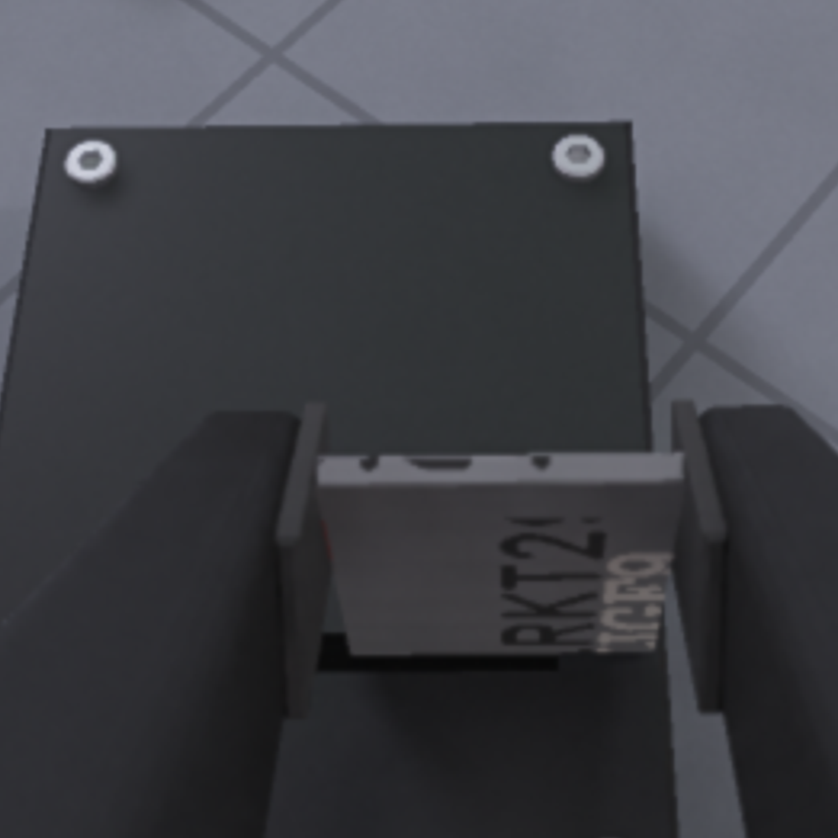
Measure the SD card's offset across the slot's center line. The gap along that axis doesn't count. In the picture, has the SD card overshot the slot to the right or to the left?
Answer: It has overshot to the right.

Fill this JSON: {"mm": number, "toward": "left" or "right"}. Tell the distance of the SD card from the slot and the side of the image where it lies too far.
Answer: {"mm": 8, "toward": "right"}
